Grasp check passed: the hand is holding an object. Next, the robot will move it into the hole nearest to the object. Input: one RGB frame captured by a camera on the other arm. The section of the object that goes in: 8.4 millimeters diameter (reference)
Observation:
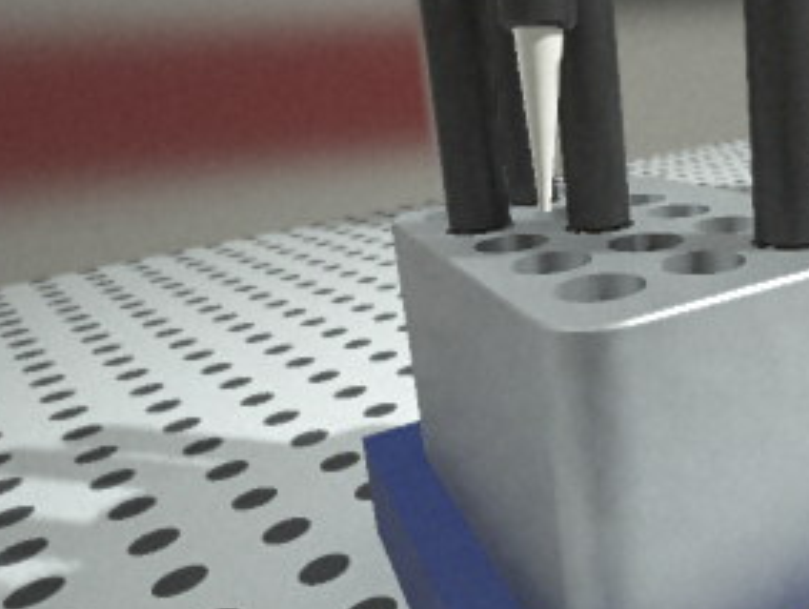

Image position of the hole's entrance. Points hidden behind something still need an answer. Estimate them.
(550, 262)
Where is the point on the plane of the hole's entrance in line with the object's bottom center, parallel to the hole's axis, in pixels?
(549, 255)
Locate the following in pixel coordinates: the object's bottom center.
(545, 211)
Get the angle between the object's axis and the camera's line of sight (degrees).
81.6 degrees
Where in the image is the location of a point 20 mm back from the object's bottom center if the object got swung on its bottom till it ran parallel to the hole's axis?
(533, 98)
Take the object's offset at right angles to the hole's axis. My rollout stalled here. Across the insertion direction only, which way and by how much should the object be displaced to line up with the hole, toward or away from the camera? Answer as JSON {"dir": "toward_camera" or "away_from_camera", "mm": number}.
{"dir": "toward_camera", "mm": 5.0}
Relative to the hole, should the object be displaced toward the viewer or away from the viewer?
Toward the viewer
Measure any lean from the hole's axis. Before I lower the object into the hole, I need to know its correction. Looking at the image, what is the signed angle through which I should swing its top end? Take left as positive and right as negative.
3.7°
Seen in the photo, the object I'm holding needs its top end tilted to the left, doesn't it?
Yes
